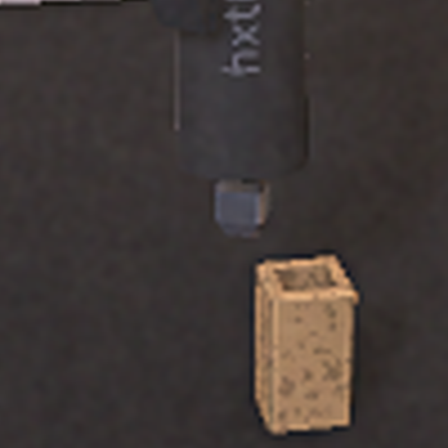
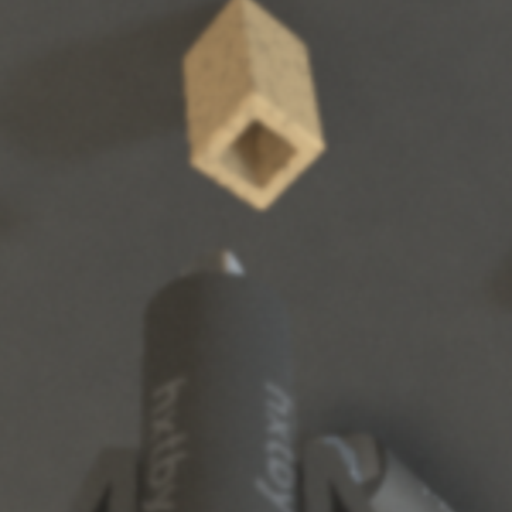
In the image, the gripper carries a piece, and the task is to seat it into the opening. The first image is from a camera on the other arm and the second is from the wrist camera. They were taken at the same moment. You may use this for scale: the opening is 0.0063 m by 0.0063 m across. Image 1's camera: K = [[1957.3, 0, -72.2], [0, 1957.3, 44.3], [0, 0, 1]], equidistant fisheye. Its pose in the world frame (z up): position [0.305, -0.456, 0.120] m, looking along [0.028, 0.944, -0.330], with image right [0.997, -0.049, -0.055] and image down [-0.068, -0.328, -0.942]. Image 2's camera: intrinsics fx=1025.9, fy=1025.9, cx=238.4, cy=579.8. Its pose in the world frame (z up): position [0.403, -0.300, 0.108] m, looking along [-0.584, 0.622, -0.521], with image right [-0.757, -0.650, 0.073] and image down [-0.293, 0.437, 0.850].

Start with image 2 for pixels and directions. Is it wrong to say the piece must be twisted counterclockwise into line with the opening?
No

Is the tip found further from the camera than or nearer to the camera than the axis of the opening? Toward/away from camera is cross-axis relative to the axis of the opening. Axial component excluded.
Further

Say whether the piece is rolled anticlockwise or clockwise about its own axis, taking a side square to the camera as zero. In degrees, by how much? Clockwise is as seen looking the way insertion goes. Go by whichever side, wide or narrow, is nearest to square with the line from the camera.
Anticlockwise, 26°

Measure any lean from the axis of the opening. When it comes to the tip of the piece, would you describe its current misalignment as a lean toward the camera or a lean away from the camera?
Toward

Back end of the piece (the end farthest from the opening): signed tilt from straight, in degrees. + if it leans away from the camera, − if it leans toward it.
3°

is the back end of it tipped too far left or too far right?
left

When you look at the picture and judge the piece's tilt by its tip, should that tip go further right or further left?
The tip should go further left.
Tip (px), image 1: (242, 230)
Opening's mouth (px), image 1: (305, 277)
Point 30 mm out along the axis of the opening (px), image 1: (309, 33)
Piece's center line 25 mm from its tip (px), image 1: (240, 32)
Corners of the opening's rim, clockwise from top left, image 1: (273, 267), (325, 263), (337, 286), (285, 291)
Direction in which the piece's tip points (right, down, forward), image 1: [0.06, 0.96, 0.26]
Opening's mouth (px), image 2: (257, 156)
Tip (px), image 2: (215, 262)
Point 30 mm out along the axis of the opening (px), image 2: (286, 377)
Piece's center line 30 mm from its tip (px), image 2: (219, 487)
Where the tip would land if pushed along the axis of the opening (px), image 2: (215, 259)
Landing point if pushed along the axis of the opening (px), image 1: (242, 235)
